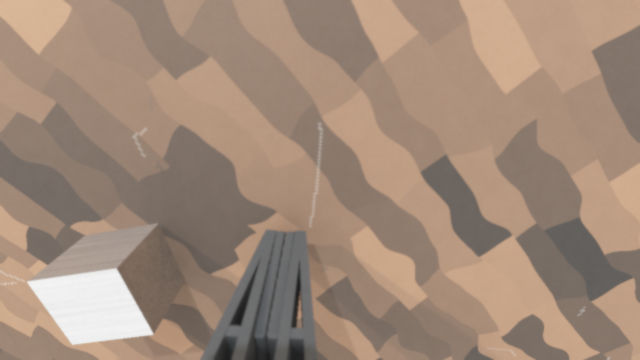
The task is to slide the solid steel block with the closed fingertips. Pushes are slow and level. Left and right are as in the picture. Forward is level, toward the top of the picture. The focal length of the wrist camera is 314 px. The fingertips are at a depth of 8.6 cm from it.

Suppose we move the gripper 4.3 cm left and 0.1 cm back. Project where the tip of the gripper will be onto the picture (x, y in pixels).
[132, 245]

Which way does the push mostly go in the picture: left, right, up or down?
left

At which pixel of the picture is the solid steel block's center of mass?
[117, 281]

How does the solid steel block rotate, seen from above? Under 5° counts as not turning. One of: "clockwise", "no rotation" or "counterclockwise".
counterclockwise
